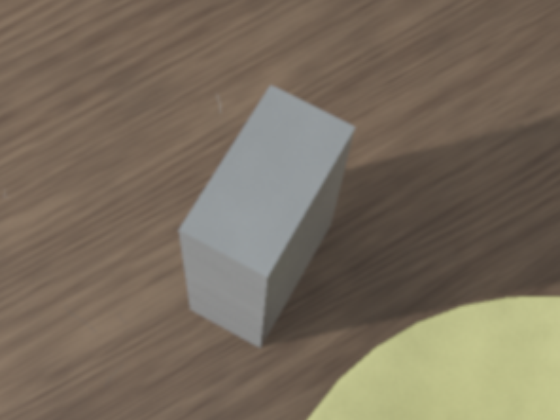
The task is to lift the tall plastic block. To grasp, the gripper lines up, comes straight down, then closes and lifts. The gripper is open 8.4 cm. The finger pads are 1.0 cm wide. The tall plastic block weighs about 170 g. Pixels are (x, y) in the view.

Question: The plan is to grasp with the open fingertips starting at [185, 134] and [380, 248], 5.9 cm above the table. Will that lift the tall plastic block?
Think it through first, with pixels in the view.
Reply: Way in: clear.
The fingers overlap it by 3.1 cm from their tips.
Width at the pads: 3.2 cm
Once gripped, the pads press on it head-on.
Weight: about 170 g
Center of mass: [264, 226], 1.0 cm horizontally from the middle of where it's gripped
The pads can hold that.
Answer: Yes
